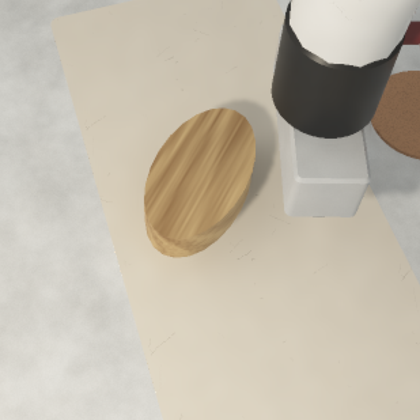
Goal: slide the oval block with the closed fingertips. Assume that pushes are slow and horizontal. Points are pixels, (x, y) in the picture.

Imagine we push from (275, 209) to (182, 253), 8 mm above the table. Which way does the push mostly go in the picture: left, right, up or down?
left

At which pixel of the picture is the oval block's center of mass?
(200, 180)

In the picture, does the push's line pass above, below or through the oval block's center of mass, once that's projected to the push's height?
Below it

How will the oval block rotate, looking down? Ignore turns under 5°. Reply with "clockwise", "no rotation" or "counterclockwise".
clockwise
